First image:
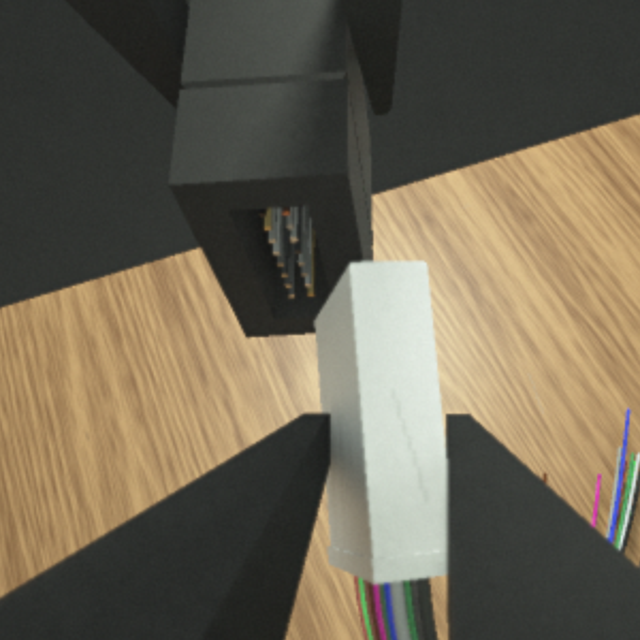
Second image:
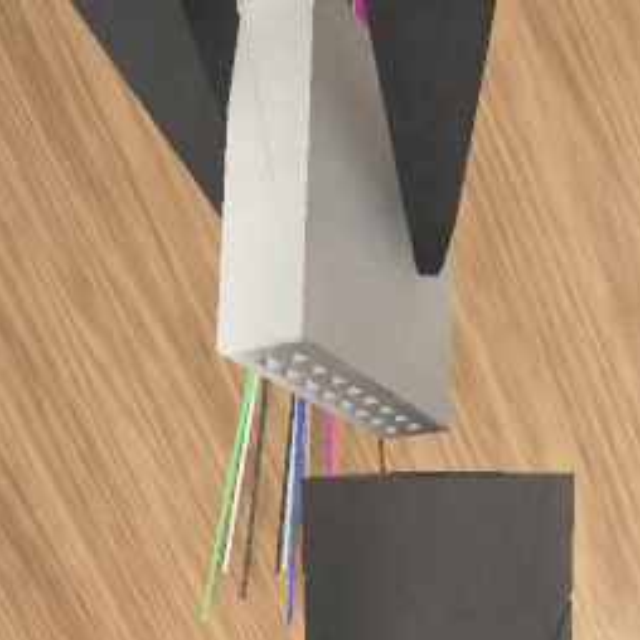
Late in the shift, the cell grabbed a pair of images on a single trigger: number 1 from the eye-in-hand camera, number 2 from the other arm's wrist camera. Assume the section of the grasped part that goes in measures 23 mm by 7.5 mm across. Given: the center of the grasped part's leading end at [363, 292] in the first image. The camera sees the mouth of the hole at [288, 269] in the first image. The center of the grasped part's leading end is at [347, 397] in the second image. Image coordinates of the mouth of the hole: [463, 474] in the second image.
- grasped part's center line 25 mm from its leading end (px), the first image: [383, 529]
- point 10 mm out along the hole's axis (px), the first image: [286, 345]
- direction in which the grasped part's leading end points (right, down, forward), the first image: [-0.09, -0.98, 0.19]
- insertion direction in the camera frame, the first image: [-0.04, -0.89, 0.45]
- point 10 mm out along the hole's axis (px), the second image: [464, 357]
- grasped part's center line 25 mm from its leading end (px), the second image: [355, 119]
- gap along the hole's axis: 6 mm
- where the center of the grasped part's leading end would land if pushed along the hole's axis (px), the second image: [348, 474]
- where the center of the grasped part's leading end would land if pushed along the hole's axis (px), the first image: [362, 244]
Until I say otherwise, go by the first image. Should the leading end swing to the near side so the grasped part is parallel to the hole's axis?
no
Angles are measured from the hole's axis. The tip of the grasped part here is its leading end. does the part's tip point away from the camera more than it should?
no
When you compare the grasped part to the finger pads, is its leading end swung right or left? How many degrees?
left, 6°
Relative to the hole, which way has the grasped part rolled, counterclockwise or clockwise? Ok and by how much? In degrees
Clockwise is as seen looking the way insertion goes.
clockwise, 16°
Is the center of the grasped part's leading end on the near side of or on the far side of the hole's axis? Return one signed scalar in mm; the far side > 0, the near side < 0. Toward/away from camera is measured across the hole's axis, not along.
-6
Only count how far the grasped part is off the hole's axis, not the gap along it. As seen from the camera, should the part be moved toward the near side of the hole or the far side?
far
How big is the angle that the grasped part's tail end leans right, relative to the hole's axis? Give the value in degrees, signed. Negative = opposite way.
4
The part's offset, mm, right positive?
8 mm
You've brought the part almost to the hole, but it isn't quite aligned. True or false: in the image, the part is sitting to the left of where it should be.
False
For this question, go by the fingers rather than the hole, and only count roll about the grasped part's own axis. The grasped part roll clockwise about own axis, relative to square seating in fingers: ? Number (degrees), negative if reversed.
17
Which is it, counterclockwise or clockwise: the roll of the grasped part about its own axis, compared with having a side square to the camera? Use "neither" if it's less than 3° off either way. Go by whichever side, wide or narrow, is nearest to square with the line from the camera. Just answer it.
clockwise
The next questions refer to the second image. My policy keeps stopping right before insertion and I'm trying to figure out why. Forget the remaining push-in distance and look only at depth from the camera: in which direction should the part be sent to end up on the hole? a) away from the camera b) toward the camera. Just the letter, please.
a
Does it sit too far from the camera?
No.
